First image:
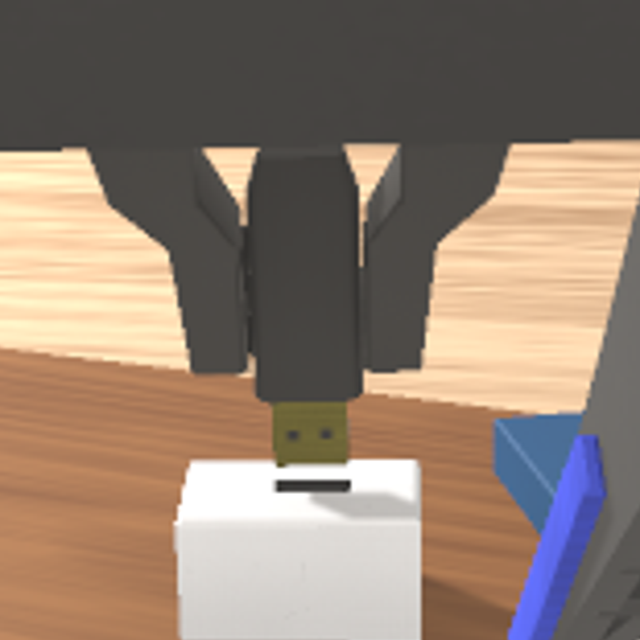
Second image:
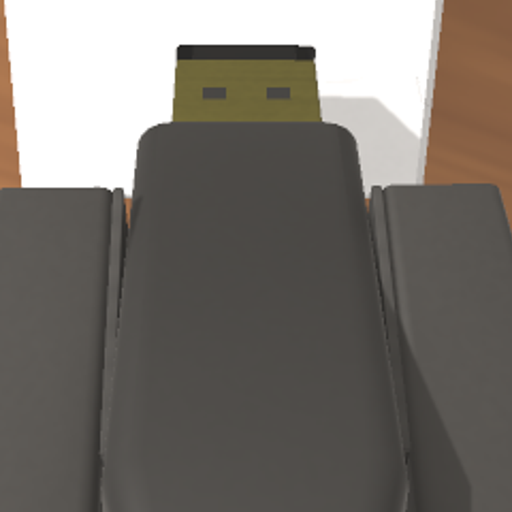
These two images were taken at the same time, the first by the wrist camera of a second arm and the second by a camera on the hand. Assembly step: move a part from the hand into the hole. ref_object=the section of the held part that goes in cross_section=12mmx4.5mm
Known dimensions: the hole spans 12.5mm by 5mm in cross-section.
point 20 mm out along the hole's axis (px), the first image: (310, 370)
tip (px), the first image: (311, 460)
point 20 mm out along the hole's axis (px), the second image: (252, 191)
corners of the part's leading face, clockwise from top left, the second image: (175, 58), (315, 58), (313, 103), (176, 103)
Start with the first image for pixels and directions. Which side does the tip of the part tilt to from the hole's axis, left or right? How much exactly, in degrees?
right, 0.9°
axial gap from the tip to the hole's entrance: 0.0040 m
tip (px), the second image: (245, 81)
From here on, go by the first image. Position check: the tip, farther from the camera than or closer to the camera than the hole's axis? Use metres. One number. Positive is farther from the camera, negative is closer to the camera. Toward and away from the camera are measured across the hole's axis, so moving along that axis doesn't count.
0.0010
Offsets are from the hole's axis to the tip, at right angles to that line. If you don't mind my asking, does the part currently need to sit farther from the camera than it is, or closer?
closer
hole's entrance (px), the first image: (312, 485)
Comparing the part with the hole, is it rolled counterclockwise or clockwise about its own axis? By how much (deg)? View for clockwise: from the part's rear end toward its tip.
counterclockwise, 0.6°
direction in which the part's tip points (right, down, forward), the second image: [-0.02, -0.58, 0.82]
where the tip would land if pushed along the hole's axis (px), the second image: (244, 60)
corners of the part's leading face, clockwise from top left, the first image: (275, 456), (348, 454), (348, 465), (274, 467)
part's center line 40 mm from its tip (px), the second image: (253, 423)
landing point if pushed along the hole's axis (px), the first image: (312, 483)
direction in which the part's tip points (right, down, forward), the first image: [0.08, 0.90, 0.43]
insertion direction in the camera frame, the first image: [0.06, 0.92, 0.39]
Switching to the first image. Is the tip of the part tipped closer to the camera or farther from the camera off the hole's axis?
farther
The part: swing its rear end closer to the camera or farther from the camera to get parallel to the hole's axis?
farther
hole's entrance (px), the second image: (245, 69)
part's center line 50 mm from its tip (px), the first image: (300, 164)
